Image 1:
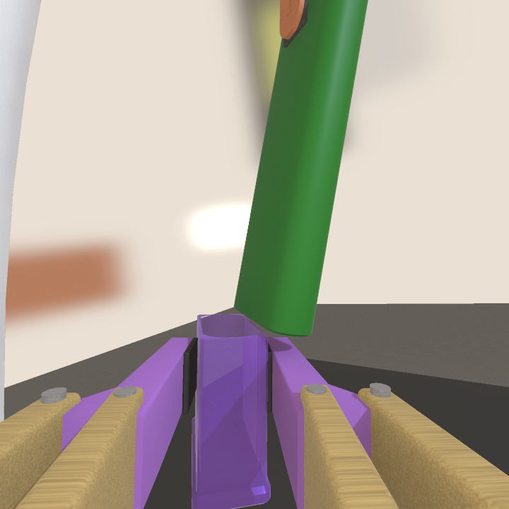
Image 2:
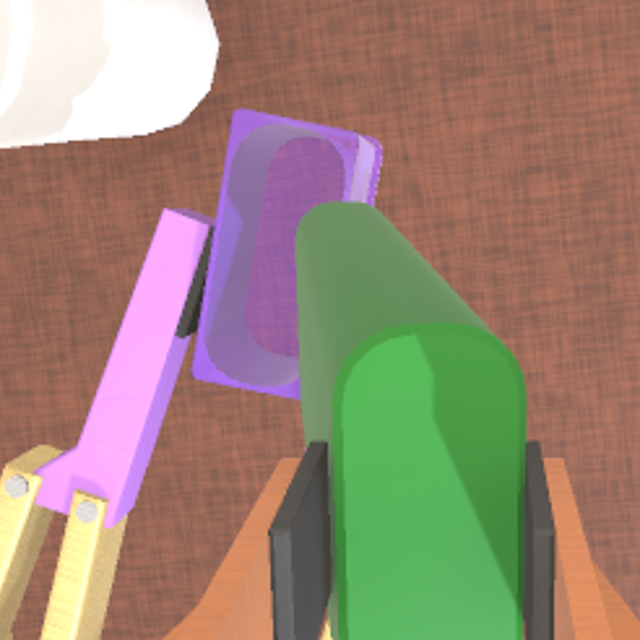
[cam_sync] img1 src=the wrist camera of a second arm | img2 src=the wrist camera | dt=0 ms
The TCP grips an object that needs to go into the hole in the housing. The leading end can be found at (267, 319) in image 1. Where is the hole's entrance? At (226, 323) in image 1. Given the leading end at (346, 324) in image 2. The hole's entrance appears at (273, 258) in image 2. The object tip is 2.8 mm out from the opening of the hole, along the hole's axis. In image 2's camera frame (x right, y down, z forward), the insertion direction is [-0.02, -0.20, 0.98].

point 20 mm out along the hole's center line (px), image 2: (258, 262)
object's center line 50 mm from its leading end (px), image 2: (366, 379)
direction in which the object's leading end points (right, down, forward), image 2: [-0.16, -0.28, 0.95]
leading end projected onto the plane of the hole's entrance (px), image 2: (347, 322)
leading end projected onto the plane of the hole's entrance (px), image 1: (267, 326)

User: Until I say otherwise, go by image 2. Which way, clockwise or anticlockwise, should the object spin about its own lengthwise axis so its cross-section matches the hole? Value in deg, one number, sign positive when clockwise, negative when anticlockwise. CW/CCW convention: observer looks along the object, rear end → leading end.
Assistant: +12

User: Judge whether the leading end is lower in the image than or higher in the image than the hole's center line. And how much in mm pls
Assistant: lower, 12.7 mm

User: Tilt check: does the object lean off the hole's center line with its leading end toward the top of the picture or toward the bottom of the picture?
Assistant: up

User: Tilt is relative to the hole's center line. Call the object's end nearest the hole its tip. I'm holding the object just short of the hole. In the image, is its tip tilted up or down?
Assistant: Up

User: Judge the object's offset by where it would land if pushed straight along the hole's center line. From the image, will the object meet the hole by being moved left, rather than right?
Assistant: Yes

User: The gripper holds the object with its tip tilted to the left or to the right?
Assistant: The tip is tilted to the left.

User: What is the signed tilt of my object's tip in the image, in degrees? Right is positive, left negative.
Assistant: -8°
